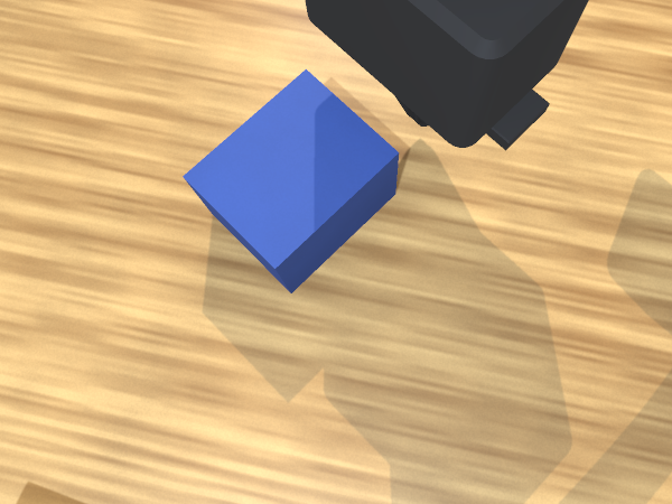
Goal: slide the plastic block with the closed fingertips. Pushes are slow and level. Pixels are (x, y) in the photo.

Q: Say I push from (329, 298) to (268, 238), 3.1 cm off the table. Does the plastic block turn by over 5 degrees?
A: Yes
